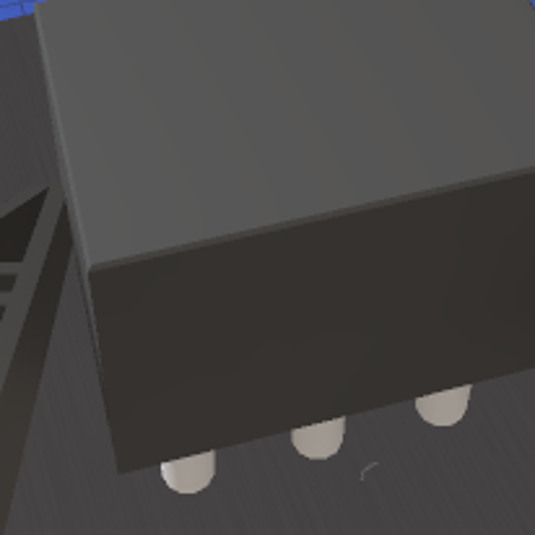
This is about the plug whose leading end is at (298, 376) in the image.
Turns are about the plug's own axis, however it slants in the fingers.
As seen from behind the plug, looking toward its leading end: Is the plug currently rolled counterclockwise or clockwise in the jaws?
counterclockwise

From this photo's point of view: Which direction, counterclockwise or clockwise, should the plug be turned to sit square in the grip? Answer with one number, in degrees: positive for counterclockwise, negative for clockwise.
-16
